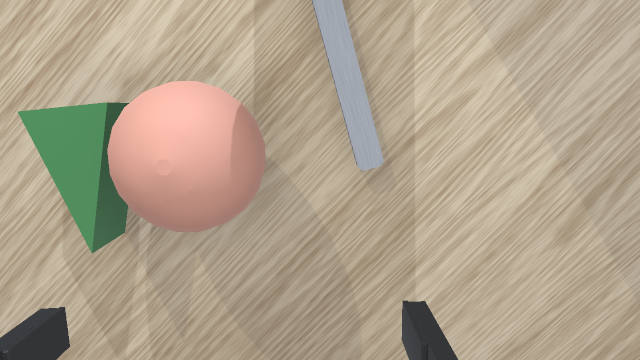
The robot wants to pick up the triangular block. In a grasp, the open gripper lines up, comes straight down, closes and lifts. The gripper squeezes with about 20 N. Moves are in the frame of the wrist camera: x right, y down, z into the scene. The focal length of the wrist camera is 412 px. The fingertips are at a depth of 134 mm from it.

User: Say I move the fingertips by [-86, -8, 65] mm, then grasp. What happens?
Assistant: The fingers miss it, and close on air.

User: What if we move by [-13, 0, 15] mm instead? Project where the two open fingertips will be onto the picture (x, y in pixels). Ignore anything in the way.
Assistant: [57, 311] and [357, 305]

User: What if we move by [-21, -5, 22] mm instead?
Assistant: [50, 293] and [335, 287]

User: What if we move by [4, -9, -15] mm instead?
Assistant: [52, 312] and [426, 305]
